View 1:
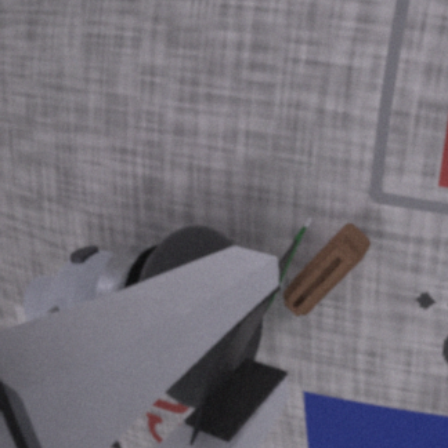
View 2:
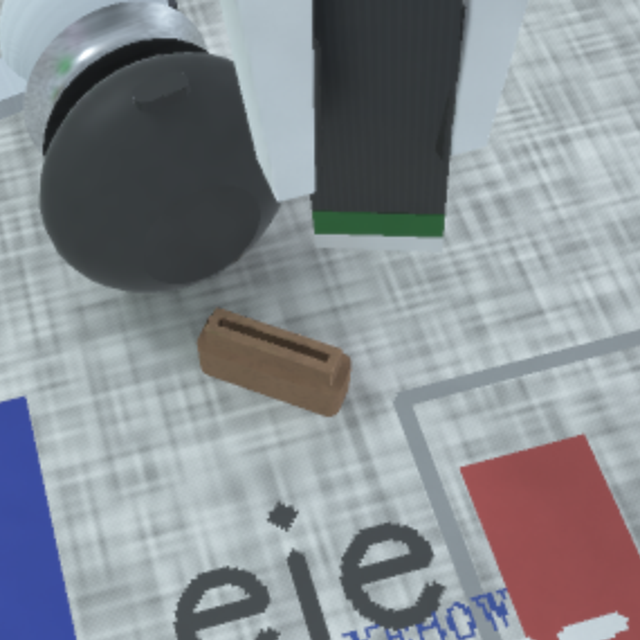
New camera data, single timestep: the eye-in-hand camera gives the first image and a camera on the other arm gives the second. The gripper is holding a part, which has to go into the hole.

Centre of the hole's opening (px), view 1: [316, 283]
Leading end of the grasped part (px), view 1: [294, 254]
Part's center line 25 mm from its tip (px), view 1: [254, 316]
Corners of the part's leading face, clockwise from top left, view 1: [309, 217], [312, 219], [281, 287], [277, 286]
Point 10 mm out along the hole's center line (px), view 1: [304, 300]
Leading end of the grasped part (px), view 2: [378, 247]
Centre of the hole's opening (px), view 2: [273, 338]
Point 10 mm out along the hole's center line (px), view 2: [272, 309]
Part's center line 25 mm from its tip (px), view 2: [376, 147]
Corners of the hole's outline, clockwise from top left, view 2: [221, 317], [329, 353], [326, 361], [217, 324]
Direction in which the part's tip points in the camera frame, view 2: [0.12, 0.33, 0.94]
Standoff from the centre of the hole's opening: 22.6 mm
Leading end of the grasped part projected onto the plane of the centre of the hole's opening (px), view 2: [368, 321]
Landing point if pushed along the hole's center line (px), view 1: [322, 221]
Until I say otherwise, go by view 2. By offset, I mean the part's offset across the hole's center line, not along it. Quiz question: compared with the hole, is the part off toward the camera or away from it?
Away from it
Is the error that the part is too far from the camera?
Yes
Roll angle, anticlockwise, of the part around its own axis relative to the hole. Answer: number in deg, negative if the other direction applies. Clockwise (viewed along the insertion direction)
15
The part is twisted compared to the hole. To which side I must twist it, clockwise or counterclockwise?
Clockwise
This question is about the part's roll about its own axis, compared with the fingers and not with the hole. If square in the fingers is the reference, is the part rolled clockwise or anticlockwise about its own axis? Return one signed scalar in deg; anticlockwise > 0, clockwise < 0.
-25
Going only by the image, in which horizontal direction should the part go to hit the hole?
Leftward
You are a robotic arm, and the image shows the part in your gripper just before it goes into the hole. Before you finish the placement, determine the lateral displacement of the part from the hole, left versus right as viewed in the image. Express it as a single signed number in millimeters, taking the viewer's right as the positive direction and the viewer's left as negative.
+18.5 mm
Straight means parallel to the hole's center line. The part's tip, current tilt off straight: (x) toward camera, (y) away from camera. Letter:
y
